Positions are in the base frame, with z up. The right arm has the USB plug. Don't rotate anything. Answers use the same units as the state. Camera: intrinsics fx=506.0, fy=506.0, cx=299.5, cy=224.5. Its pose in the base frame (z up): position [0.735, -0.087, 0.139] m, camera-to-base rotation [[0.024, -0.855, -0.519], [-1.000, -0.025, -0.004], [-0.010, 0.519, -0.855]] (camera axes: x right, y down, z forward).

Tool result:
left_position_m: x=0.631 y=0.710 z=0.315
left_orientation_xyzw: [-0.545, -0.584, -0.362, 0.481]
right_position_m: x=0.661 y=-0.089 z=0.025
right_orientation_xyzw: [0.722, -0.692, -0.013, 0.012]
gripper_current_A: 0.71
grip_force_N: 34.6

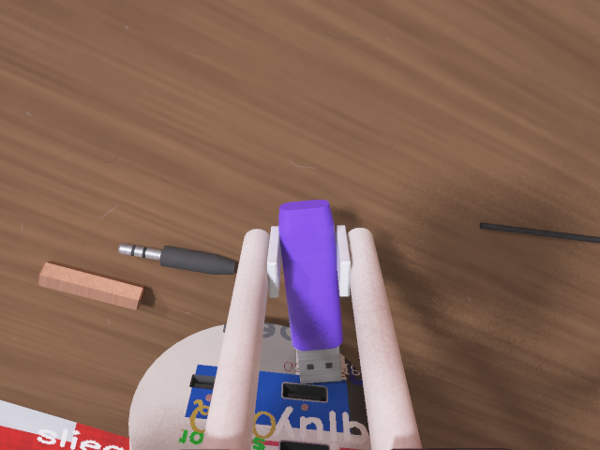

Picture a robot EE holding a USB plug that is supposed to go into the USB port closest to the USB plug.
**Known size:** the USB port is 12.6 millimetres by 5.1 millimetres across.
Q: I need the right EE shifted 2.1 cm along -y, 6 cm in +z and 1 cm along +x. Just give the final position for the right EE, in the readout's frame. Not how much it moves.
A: x=0.671 y=-0.110 z=0.085
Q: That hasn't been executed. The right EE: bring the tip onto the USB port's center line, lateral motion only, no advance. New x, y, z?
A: x=0.661 y=-0.085 z=0.028
